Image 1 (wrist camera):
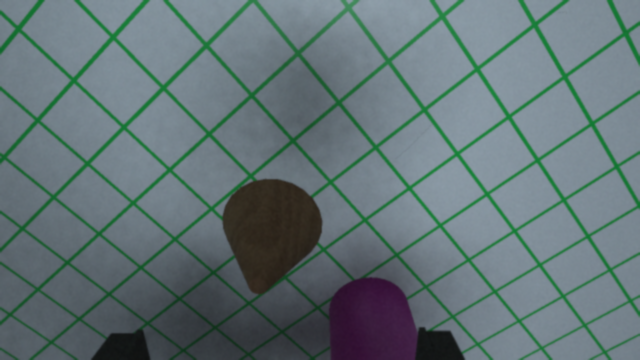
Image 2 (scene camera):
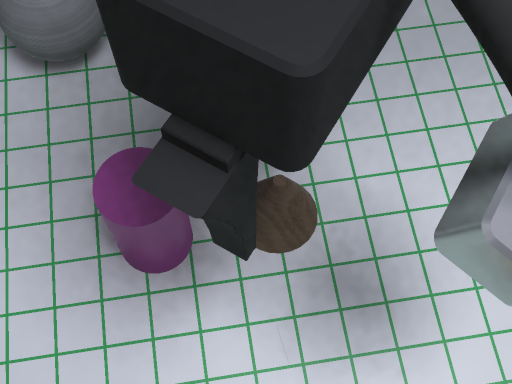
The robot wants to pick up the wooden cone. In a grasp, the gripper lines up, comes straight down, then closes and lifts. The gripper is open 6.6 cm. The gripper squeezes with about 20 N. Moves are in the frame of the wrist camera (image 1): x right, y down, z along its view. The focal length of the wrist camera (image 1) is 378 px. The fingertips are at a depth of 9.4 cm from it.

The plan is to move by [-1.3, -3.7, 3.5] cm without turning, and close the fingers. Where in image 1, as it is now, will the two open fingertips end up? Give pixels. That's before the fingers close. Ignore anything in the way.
[158, 198] and [351, 196]

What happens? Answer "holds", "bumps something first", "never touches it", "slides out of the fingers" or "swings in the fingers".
never touches it
